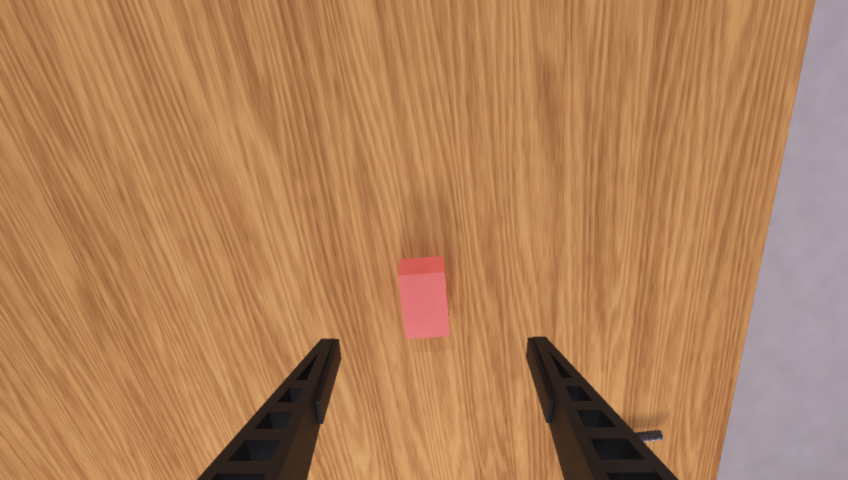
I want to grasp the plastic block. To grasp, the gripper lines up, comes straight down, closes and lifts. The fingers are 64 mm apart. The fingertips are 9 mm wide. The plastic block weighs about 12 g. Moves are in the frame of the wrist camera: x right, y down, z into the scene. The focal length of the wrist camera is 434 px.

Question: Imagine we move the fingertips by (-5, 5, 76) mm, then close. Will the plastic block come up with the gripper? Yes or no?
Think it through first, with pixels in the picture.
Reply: Open fingertips: (358, 320) and (481, 319)
Their height above the table: 8 mm
Way in: clear.
The fingers overlap it by 10 mm from their tips.
Width at the pads: 21 mm
Once gripped, the pads press on it head-on.
Weight: about 12 g
Center of mass: (424, 297), 15 mm horizontally from the middle of where it's gripped
The pads can hold that.
Answer: Yes
